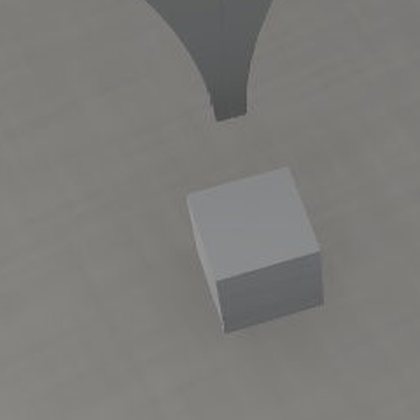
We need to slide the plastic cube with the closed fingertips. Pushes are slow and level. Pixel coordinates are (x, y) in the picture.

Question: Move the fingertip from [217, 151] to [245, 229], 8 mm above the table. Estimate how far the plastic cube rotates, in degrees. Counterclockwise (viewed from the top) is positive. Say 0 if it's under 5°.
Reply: 0
